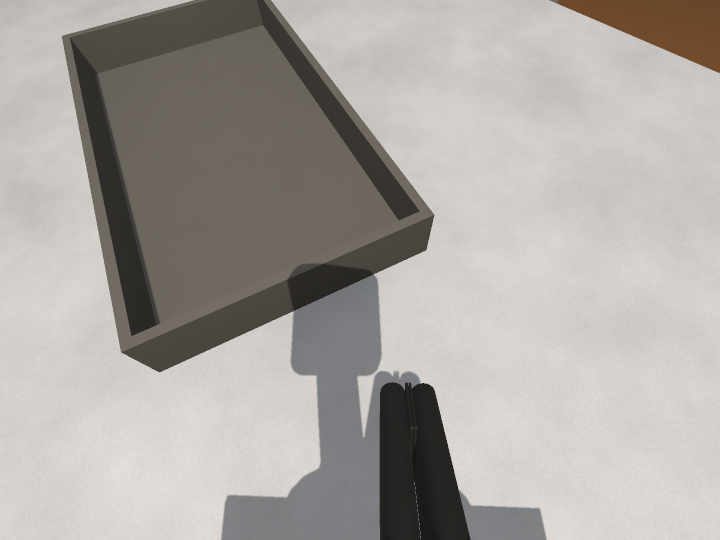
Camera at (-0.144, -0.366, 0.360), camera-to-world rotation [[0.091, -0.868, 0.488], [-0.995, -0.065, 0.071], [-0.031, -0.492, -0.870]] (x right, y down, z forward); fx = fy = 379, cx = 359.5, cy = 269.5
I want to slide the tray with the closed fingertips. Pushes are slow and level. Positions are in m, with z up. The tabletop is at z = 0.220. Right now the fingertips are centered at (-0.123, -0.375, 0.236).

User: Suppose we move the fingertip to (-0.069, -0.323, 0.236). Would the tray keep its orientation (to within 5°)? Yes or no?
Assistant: Yes

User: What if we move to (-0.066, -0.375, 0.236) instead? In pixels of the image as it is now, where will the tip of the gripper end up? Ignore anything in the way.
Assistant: (411, 255)

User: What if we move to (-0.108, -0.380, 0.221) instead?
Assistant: (417, 376)
